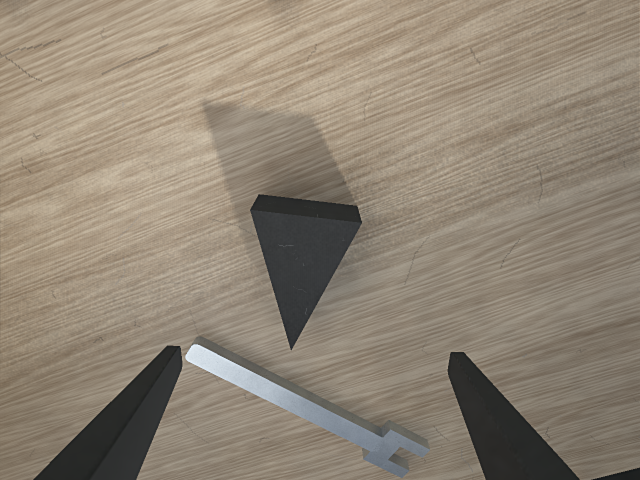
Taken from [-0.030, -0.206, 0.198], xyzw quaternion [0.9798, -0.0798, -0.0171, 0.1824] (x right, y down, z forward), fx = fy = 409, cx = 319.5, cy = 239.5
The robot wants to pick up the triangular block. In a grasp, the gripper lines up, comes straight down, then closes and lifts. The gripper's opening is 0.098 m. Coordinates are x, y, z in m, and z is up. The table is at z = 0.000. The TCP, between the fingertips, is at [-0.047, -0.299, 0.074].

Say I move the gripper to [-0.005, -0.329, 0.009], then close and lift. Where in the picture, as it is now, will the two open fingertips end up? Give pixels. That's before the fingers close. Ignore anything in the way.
[312, 315] and [496, 319]

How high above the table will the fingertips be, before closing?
0.009 m

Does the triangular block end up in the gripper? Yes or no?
No

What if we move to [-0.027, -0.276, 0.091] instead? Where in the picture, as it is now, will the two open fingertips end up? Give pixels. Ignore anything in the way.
[208, 321] and [530, 328]

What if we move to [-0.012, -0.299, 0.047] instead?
[282, 305] and [514, 310]

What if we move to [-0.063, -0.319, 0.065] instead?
[166, 387] and [407, 392]

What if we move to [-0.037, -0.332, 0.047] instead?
[242, 375] and [457, 379]

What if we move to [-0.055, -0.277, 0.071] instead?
[146, 302] and [421, 308]

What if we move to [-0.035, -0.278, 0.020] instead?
[231, 243] and [440, 248]

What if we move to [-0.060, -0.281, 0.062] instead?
[146, 300] and [404, 306]
